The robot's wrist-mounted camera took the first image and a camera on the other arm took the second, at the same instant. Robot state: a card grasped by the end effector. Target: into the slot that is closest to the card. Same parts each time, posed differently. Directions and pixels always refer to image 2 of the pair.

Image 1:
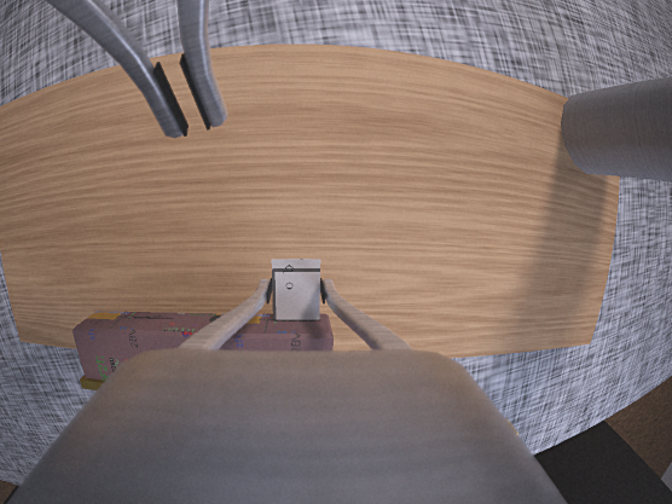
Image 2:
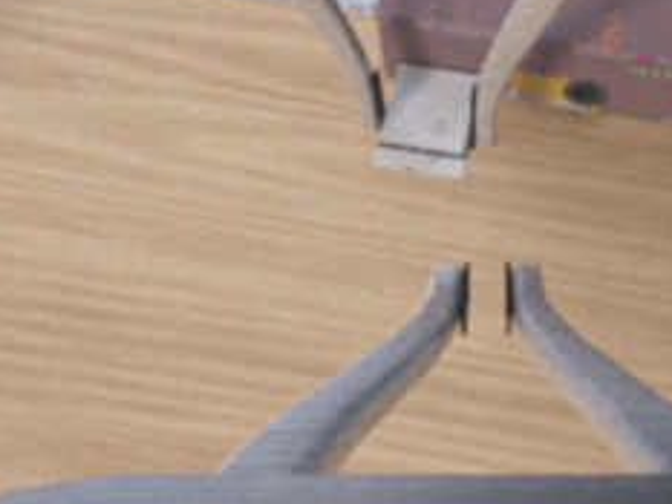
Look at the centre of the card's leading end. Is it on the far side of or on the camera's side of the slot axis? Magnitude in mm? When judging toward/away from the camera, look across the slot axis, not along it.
0 mm

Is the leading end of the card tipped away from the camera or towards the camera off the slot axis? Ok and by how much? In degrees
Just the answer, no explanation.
0.0 degrees

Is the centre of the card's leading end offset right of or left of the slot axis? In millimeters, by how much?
0 mm

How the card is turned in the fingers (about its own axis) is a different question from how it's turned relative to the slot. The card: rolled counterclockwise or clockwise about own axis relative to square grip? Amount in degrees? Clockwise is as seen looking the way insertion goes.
0.0 degrees

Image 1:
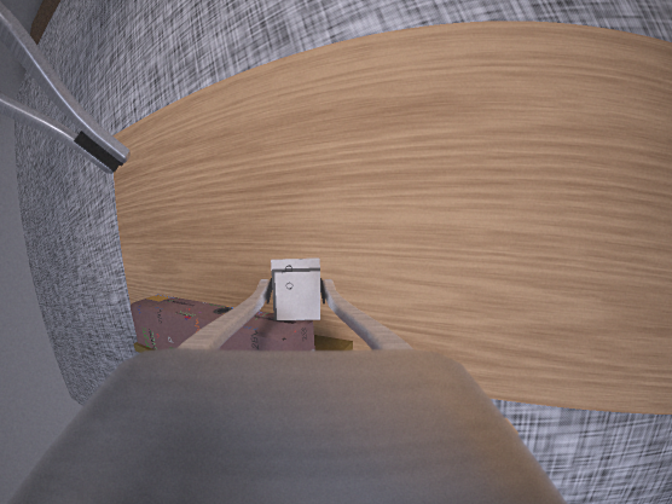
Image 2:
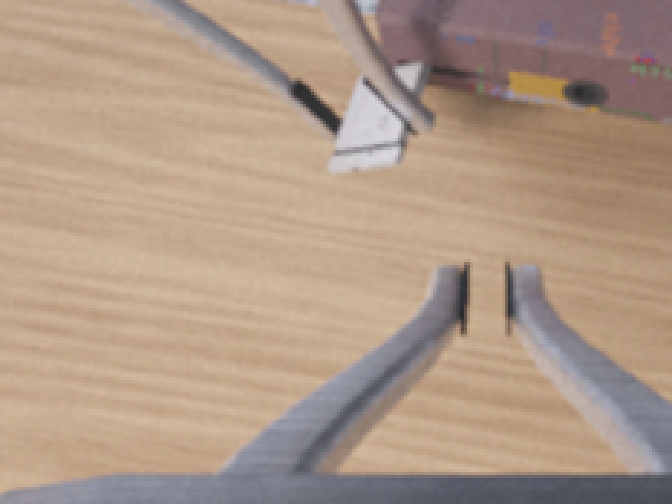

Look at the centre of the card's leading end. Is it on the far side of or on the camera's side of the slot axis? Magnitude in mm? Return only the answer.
4 mm to the far side

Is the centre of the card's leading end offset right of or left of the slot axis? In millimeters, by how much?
13 mm left

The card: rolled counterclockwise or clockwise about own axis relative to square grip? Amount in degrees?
0.0 degrees

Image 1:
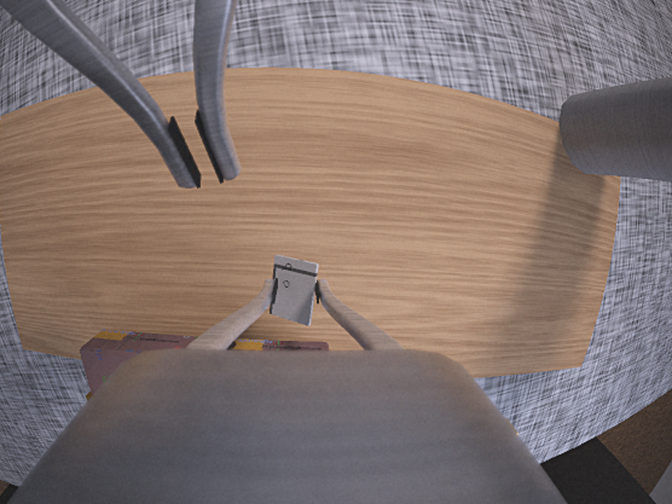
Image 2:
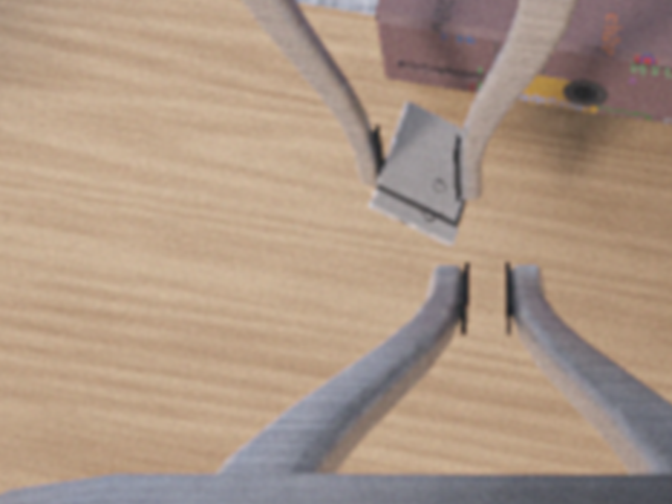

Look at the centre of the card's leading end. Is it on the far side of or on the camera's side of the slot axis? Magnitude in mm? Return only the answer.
3 mm to the camera's side

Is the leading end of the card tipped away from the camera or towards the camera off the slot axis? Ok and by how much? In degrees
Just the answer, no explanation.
1.9 degrees towards

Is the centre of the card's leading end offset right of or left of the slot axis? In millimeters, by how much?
4 mm right

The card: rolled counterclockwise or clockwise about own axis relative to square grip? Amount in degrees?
29.7 degrees clockwise

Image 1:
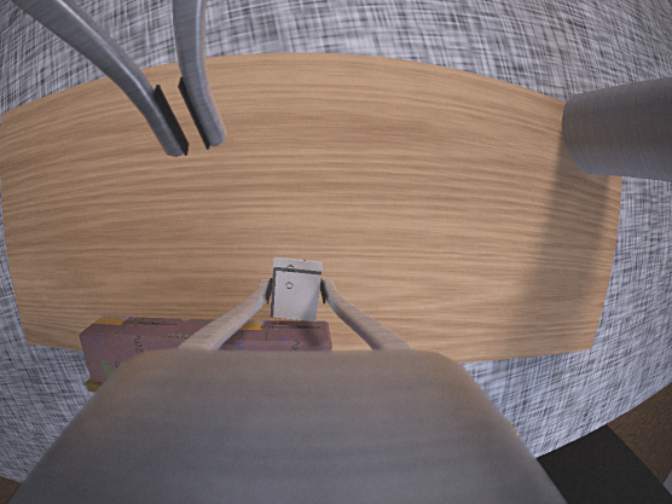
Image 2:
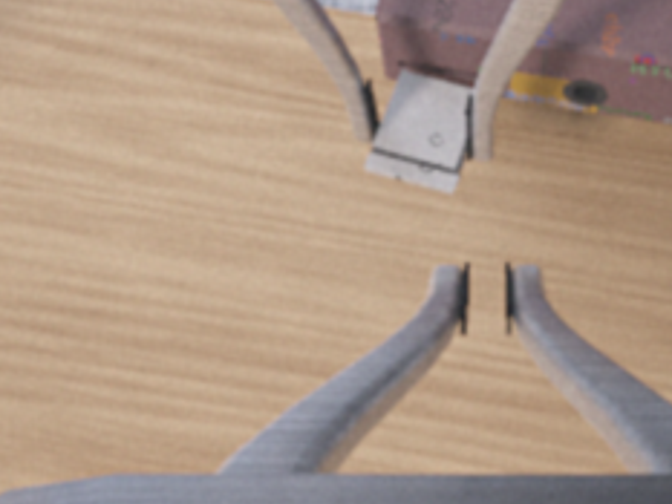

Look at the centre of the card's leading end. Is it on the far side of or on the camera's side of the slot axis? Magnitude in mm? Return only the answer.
2 mm to the camera's side

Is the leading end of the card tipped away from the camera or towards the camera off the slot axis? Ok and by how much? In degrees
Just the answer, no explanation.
0.9 degrees away

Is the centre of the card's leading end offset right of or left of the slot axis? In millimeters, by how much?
1 mm right

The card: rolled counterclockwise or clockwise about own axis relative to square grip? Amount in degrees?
4.1 degrees clockwise

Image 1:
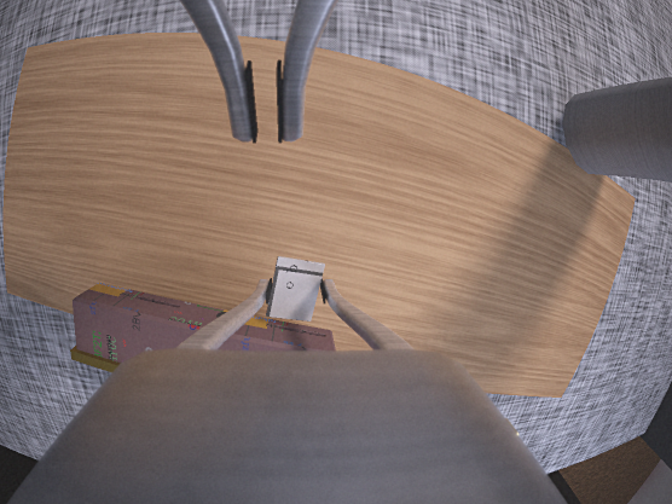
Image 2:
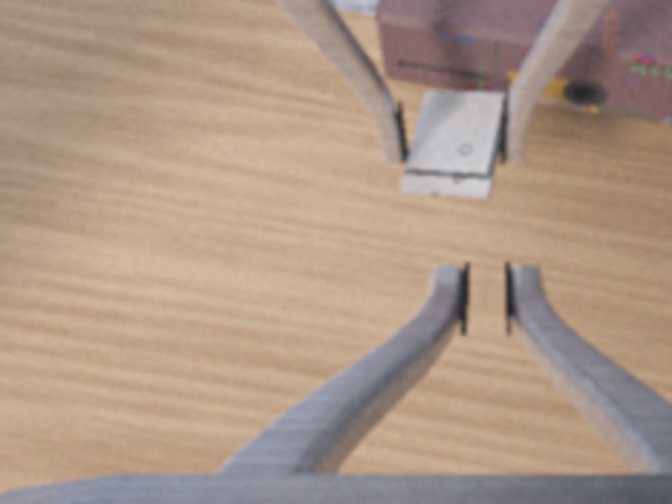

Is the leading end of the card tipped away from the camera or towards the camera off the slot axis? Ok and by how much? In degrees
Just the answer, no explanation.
0.3 degrees away

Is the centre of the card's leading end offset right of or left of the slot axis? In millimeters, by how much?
8 mm right

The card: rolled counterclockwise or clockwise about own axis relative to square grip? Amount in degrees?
11.4 degrees counterclockwise
